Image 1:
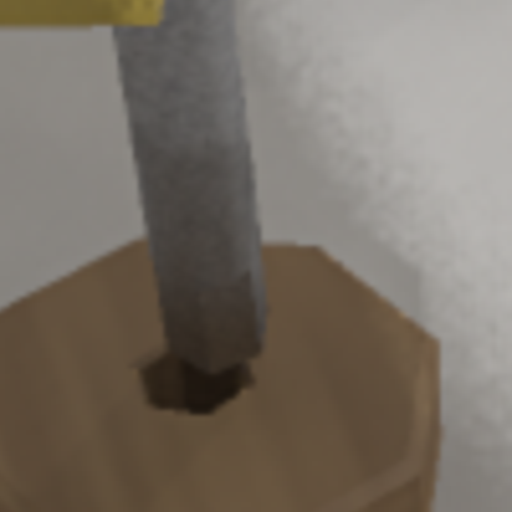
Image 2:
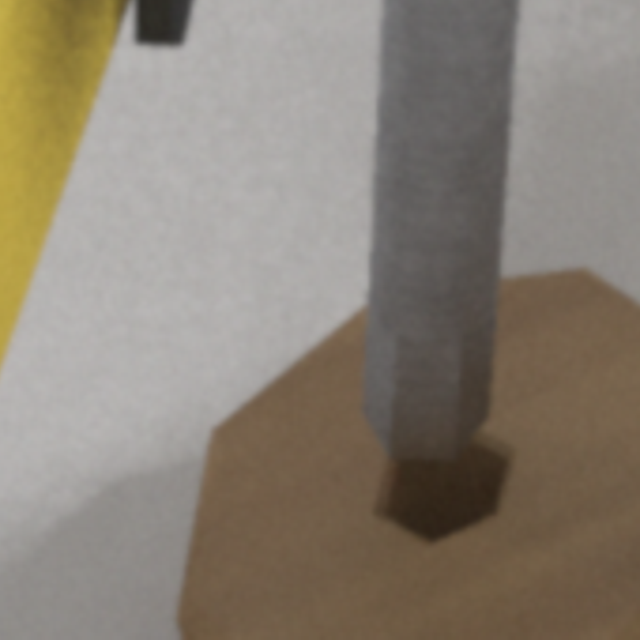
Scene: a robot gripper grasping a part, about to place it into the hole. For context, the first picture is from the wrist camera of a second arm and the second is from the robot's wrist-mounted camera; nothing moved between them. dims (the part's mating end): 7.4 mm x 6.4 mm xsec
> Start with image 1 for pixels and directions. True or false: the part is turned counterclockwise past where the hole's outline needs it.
False
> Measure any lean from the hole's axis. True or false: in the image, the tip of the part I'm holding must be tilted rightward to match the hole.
False
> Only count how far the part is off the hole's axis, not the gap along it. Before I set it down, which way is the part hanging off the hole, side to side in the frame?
Right
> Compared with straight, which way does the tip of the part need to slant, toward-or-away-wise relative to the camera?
Toward the camera
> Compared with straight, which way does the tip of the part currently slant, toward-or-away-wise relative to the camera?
Away from the camera
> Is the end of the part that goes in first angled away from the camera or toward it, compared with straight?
away
